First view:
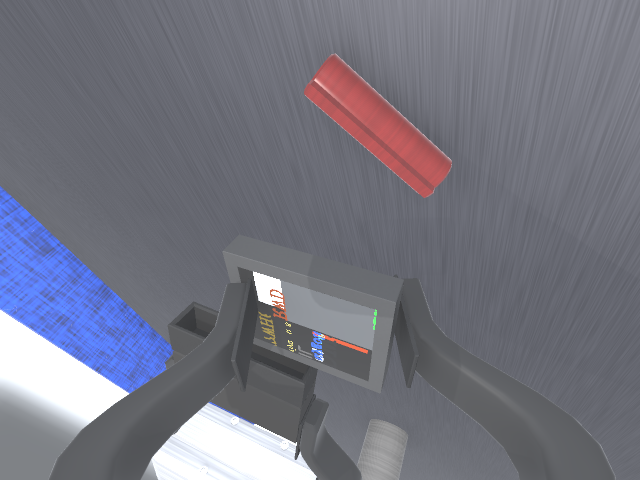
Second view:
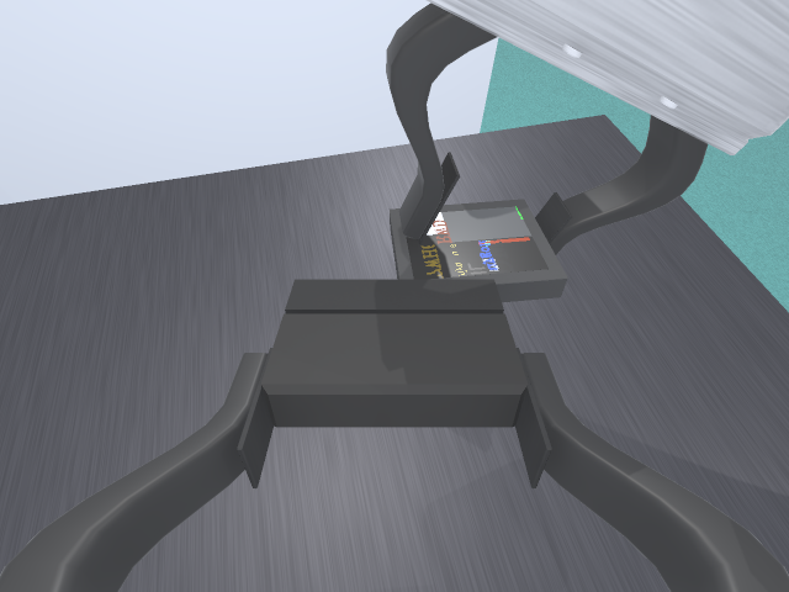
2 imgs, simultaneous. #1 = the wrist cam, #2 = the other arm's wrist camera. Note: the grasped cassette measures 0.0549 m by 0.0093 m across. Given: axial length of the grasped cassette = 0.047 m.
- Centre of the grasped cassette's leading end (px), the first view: (313, 355)
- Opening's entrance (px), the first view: (243, 338)
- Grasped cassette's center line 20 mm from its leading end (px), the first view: (311, 322)
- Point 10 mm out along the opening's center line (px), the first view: (243, 321)
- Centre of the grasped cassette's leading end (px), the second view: (483, 295)
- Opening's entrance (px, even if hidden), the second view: (394, 298)
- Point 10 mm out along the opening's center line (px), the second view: (394, 280)
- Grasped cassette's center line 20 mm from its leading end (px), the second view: (470, 256)
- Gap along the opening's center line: 4.4 mm
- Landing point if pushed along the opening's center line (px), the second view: (486, 303)
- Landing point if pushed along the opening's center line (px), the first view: (312, 362)
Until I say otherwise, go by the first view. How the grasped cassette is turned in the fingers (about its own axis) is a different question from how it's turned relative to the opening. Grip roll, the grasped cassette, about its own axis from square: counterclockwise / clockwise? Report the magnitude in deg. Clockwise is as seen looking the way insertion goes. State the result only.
25° clockwise
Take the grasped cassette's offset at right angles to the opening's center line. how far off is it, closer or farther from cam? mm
closer, 10.5 mm
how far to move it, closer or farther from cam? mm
farther, 10.5 mm
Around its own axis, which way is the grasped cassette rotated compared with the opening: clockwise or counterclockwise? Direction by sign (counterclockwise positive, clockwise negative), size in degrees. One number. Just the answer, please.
-2
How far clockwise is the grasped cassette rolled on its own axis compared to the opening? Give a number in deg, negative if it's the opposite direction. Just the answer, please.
2
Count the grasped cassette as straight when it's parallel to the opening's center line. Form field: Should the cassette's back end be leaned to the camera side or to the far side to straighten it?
The back end should be leaned 5° to the far side.
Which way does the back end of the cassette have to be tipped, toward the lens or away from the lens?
Away from the lens
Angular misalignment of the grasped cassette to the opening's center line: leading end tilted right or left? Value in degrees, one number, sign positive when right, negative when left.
8
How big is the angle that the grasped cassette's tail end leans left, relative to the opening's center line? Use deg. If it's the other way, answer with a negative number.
8
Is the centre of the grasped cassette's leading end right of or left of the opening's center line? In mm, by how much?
27.9 mm right
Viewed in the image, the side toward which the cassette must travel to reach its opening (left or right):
Left
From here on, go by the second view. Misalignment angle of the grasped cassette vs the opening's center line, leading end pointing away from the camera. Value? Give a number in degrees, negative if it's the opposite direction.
9
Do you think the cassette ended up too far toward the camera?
No
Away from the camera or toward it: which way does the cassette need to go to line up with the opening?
toward
